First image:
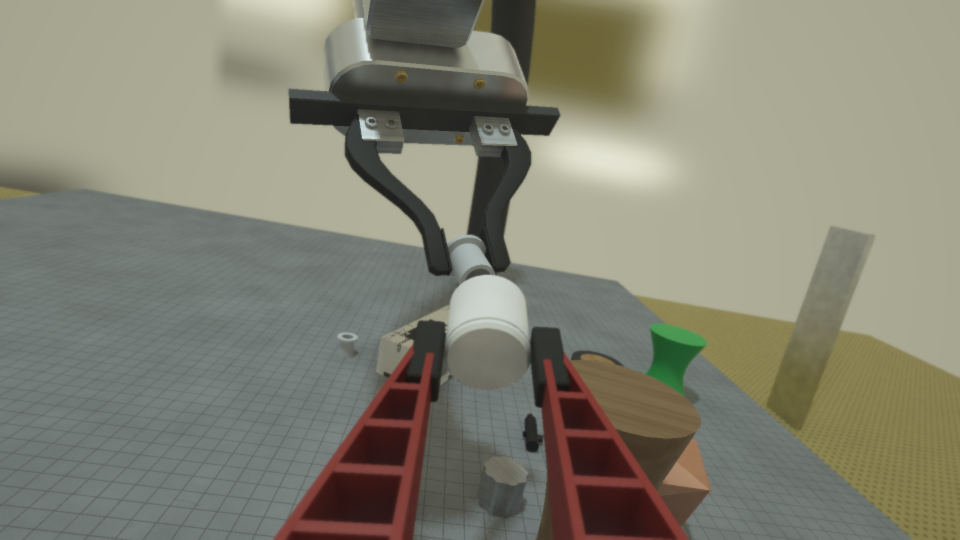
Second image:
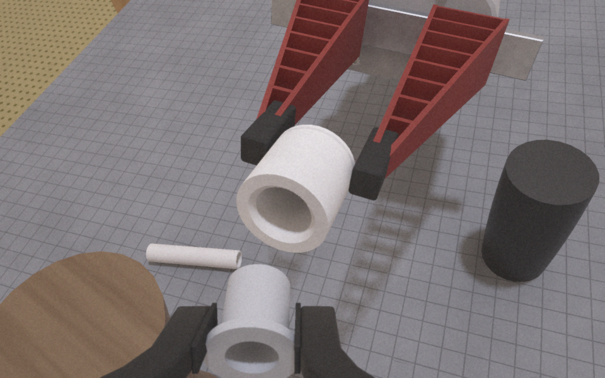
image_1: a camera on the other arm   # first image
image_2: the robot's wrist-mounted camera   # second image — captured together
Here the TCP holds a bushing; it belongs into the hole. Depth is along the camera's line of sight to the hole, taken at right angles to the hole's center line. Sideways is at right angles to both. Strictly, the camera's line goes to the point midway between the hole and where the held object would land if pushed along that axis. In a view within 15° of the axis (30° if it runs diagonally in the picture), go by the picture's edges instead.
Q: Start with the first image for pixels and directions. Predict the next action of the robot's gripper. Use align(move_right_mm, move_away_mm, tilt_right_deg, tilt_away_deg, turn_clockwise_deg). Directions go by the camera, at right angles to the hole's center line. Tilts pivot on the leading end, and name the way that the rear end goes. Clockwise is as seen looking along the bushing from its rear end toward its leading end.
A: align(3.6, -2.2, 20, 4, 0)
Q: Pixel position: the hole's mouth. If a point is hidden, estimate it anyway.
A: (487, 307)
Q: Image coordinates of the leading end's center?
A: (478, 280)
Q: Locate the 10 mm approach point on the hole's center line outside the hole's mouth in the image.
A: (488, 291)
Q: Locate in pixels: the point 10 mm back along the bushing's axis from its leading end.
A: (469, 265)
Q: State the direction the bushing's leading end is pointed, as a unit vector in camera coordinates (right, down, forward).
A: [0.32, 0.54, -0.77]
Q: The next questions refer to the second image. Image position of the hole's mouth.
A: (280, 215)
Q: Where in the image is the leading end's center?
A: (259, 286)
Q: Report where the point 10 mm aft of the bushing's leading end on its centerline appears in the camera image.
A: (255, 324)
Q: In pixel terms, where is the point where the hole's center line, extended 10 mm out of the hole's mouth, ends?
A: (264, 242)
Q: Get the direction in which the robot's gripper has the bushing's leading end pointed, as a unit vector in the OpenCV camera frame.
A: [0.00, -0.59, 0.81]
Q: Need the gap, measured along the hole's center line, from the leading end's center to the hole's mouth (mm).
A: 20.5 mm
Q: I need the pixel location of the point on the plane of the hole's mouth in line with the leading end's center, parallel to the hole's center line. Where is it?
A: (293, 226)
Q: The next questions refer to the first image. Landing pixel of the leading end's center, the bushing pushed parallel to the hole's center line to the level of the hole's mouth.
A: (476, 312)
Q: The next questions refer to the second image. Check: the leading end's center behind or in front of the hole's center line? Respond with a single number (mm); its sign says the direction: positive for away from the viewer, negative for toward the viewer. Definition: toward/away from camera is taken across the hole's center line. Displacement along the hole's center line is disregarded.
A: 1.0
